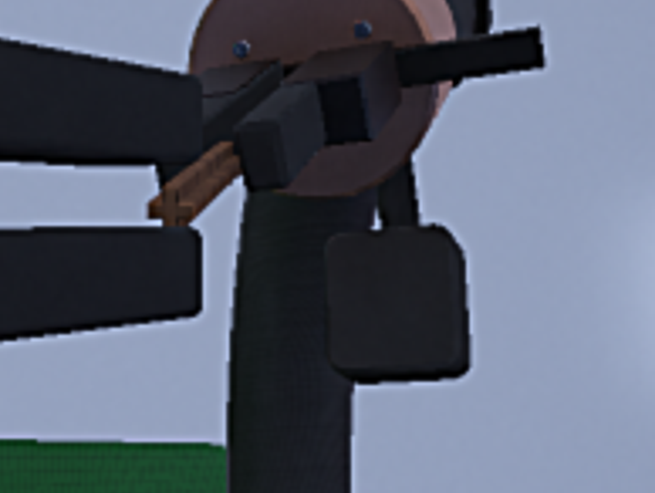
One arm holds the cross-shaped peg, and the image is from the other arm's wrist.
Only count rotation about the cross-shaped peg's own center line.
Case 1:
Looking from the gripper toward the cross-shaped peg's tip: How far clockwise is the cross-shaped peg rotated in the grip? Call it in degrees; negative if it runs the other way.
-9
